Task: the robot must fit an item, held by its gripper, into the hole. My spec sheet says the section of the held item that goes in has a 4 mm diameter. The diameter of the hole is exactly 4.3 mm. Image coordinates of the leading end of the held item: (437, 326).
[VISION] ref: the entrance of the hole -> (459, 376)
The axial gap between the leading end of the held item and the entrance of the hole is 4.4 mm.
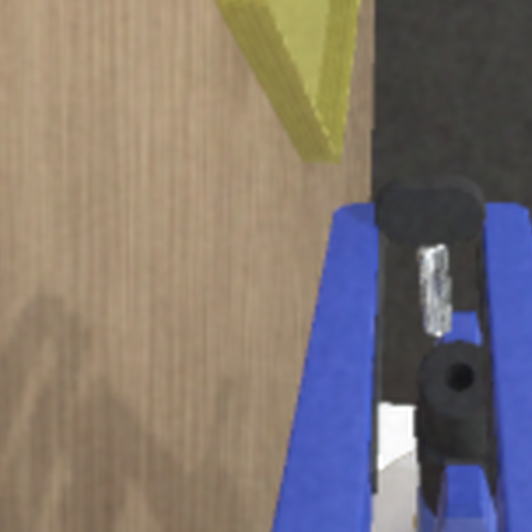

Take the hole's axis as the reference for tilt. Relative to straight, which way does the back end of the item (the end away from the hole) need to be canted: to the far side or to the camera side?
Camera side

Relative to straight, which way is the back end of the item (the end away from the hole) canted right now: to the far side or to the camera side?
Far side

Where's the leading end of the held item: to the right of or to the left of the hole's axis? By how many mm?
2.5 mm left

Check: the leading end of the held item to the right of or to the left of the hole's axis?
left

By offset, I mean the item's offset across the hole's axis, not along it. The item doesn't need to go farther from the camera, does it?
No, it doesn't.

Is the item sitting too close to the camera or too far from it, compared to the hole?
Too far

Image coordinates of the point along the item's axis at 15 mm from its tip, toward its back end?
(432, 245)

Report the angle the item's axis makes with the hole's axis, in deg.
11
